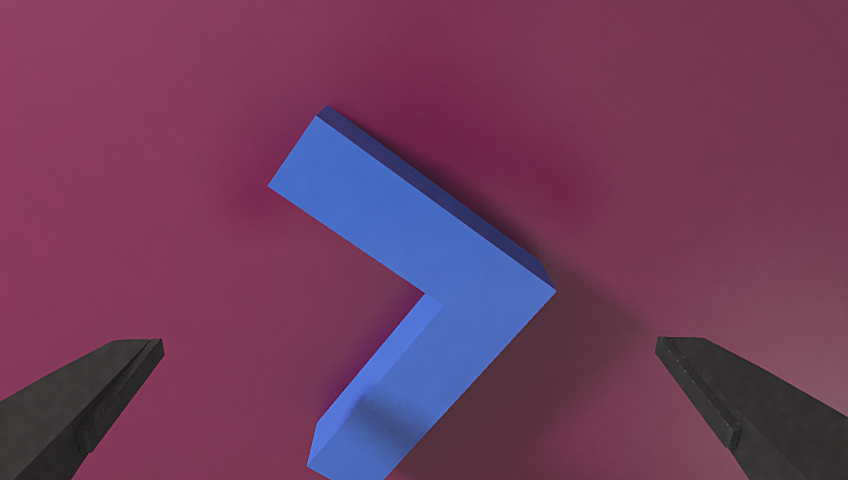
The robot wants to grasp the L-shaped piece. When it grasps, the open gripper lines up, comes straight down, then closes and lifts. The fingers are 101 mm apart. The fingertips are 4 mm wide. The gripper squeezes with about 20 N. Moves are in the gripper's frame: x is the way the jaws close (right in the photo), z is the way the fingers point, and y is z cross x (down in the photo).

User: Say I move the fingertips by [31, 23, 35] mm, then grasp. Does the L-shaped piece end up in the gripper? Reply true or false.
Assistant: true
